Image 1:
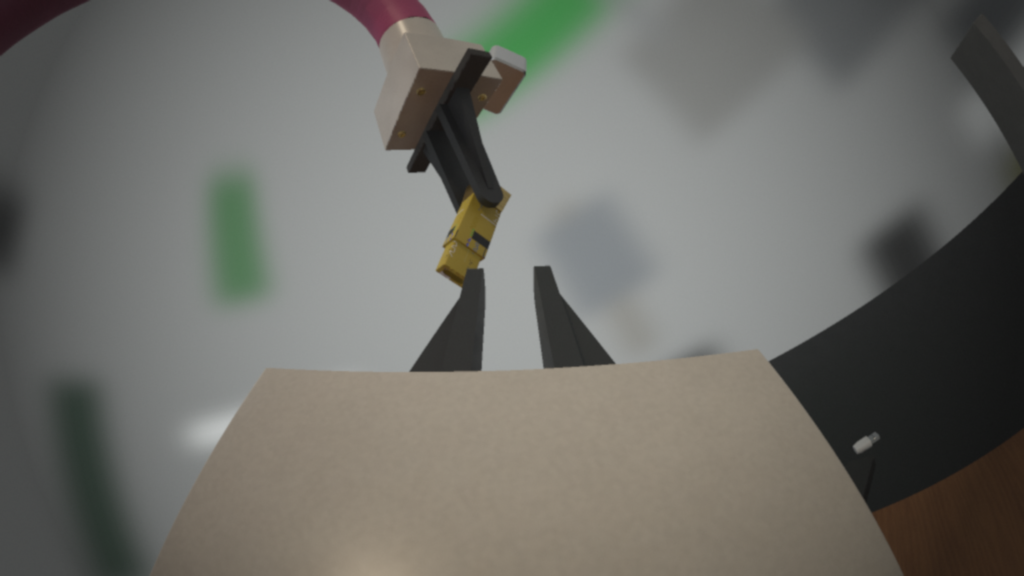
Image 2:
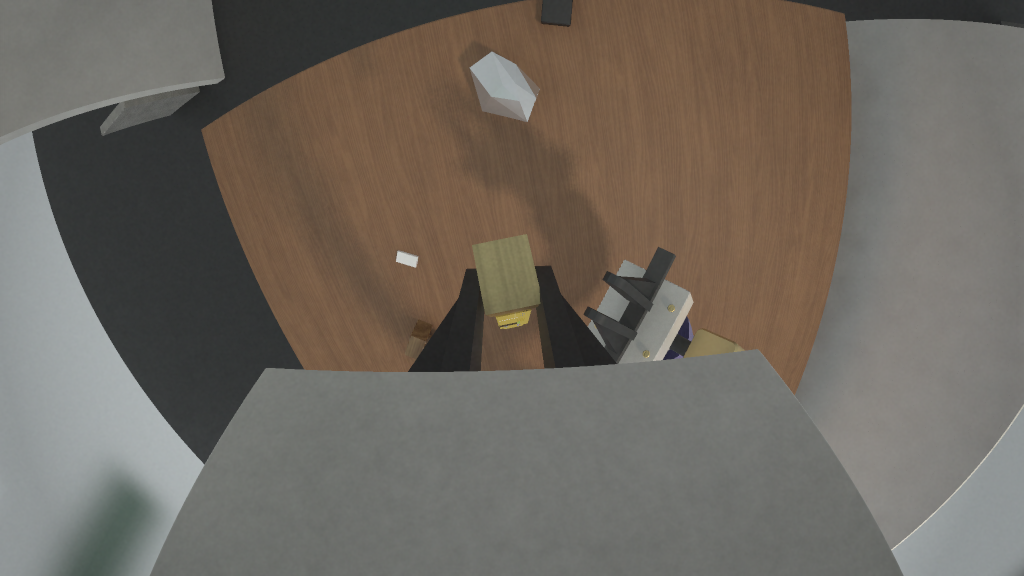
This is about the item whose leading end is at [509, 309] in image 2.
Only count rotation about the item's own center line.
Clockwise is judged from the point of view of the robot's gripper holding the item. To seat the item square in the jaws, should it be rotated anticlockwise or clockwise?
Clockwise
